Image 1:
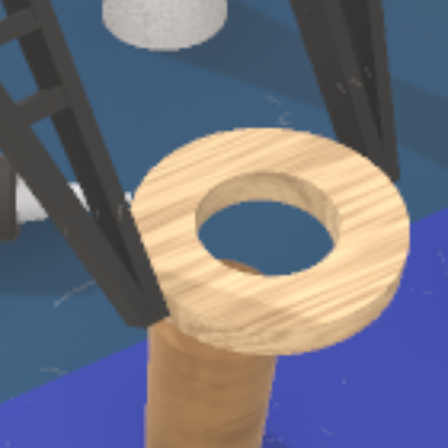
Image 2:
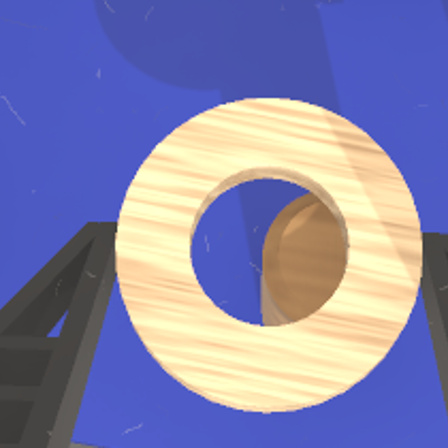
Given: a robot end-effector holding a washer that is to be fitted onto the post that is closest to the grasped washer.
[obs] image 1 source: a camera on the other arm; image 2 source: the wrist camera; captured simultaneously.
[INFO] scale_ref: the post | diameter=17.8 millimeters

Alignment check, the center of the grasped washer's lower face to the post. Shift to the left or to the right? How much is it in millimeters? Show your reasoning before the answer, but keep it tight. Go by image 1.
Lower end at [263, 250], post at [218, 297]
Gap along the axis ≈ 3.1 mm
Pushed straight on, it lands at [261, 266]
Its miss has a component of 38.9 px to the right
Scale that way ≈ 7.61 px/mm
Offset = 38.9 / 7.61 = 5.1 mm
So: left, 5.1 mm

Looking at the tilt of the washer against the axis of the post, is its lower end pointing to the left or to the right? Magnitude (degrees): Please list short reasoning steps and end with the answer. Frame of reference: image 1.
Lower end at [263, 250]
10 mm back along its center line: [270, 195]
If it were straight, that would be at [271, 194]
The difference has a component of 1.0 px to the left
At about 8.11 px/mm, that's 1.0 / 8.11 = 0.1 mm
Its rear end leans asin(0.1 / 10) = 1° that way, so its lower end points to the right
So: right, 1°

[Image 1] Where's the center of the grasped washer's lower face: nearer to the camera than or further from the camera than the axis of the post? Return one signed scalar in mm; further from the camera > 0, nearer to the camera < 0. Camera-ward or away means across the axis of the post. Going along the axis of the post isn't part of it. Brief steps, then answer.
Image 1: lower end at [263, 250], post at [218, 297]
Image 2: lower end at [268, 254], post at [334, 256]
Let g be the gap along the axis, d the offset away from image 1's camera, and s the offset to the right in image 1
s ≈ 5.1 mm
In image 1 it looks 6.7 mm out along the axis: 0.66 g + 0.75 d - 0.02 s = 6.7
In image 2 it looks -1.8 mm out along the axis: 0.23 g - 0.81 d + 0.53 s = -1.8
Solving: g = 3.0 mm, d = 6.4 mm
So: +6.4

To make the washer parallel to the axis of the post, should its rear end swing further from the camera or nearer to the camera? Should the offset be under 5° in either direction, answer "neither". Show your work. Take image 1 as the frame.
If it were straight, the washer would be seen about 44° from end-on
It's seen about 43° from end-on
Its rear end leans 44 - 43 = 1° nearer to the camera, so its lower end points further from the camera
So: neither
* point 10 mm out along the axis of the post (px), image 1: [223, 244]
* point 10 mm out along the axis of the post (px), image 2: [339, 236]
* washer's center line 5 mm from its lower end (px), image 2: [269, 244]
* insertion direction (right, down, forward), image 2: [-0.01, 0.46, 0.89]
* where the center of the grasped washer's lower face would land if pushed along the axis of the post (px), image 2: [268, 260]
